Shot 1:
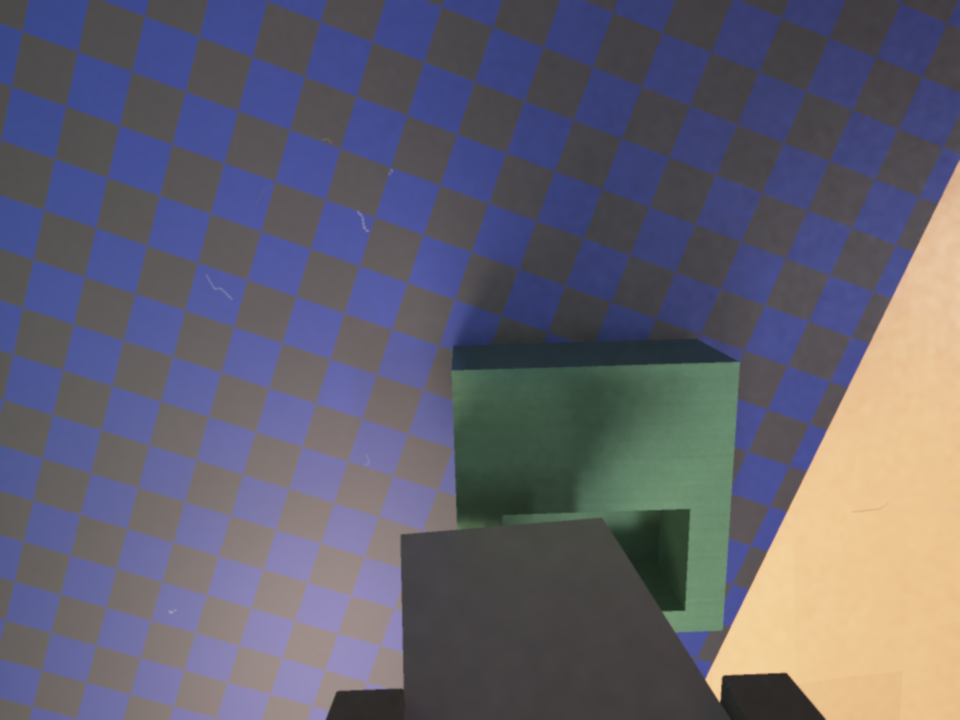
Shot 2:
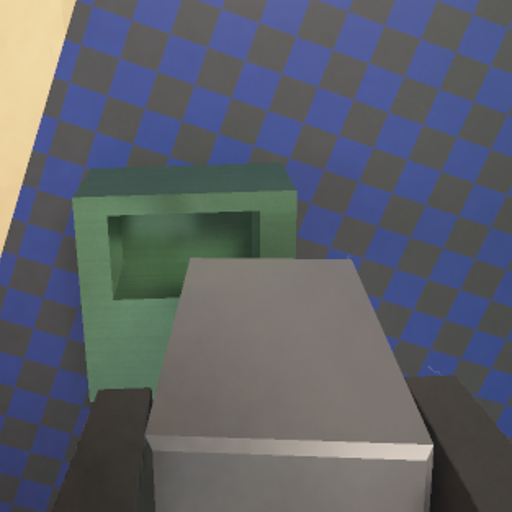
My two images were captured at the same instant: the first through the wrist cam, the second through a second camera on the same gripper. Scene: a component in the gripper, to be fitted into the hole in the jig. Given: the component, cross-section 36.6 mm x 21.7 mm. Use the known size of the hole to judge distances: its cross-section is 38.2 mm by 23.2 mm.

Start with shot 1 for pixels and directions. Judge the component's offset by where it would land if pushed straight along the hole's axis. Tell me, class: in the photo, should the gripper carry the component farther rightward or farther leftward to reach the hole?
It should carry it farther rightward.
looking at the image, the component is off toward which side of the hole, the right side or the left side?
the left side
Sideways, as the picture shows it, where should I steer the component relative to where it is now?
Further right
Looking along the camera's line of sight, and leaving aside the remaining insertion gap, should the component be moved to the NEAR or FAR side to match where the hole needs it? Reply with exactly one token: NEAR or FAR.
FAR
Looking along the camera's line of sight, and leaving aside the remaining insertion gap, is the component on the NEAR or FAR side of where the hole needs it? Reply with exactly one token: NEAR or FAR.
NEAR
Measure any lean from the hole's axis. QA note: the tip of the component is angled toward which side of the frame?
Left
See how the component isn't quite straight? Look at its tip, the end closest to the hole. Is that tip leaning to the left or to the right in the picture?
Left
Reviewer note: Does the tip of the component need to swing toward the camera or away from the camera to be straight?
The tip needs to swing 3° away from the camera.
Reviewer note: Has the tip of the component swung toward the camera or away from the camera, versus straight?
The tip has swung 3° toward the camera.
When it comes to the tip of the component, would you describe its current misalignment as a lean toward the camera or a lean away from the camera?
Toward
